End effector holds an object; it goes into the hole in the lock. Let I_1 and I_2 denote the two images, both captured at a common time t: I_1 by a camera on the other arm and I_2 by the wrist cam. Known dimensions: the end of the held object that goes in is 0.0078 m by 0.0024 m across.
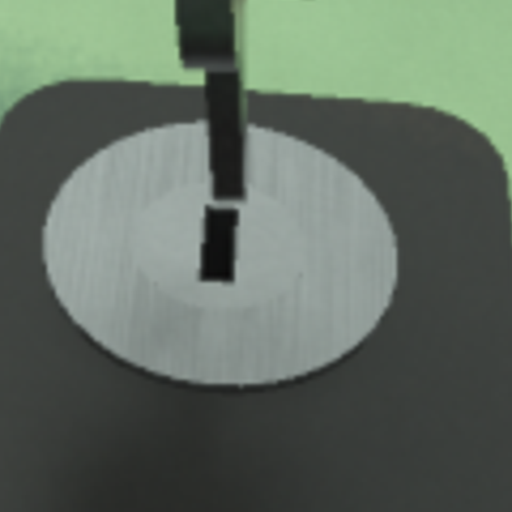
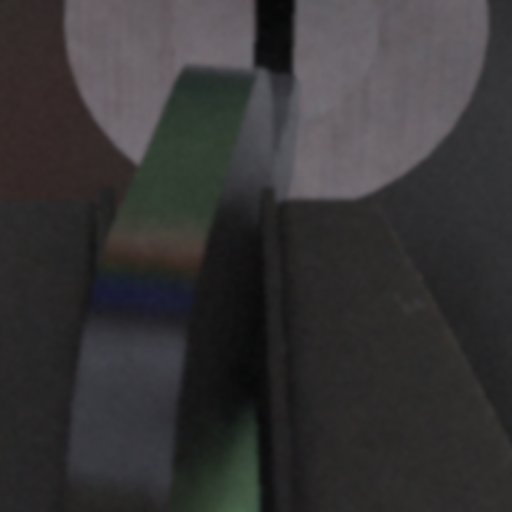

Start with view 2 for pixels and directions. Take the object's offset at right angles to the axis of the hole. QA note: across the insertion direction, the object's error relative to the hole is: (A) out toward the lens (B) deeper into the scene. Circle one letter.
B
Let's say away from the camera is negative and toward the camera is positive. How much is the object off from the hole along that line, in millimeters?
-1 mm
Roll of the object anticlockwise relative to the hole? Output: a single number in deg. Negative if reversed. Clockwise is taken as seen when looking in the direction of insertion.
0
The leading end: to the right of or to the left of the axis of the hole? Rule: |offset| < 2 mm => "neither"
neither
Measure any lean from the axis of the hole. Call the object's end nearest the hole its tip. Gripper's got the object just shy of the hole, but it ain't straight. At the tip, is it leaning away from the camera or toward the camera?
Away
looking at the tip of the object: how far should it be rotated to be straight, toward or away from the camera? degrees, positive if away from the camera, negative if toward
-2°
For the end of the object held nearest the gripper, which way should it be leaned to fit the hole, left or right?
right
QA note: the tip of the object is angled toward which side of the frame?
Right
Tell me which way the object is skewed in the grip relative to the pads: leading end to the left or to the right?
right
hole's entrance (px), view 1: (219, 244)
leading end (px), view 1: (232, 191)
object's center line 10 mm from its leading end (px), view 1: (227, 92)
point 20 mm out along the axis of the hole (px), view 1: (239, 57)
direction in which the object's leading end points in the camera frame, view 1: [0.13, 0.71, 0.69]
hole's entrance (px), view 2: (274, 32)
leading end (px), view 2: (281, 97)
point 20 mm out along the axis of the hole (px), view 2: (270, 188)
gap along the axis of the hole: 7 mm
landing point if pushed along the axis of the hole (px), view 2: (281, 46)
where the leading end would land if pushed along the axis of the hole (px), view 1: (224, 254)
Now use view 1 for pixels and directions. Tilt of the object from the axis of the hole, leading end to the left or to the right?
right
